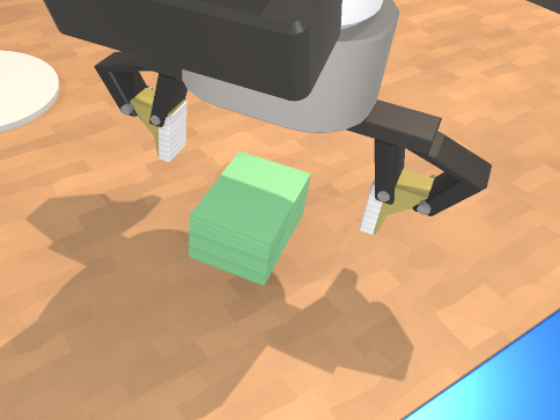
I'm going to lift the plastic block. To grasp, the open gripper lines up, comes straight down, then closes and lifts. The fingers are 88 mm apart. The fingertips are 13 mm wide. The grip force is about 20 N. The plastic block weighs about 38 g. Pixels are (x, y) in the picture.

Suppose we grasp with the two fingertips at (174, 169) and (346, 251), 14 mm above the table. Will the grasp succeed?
Yes
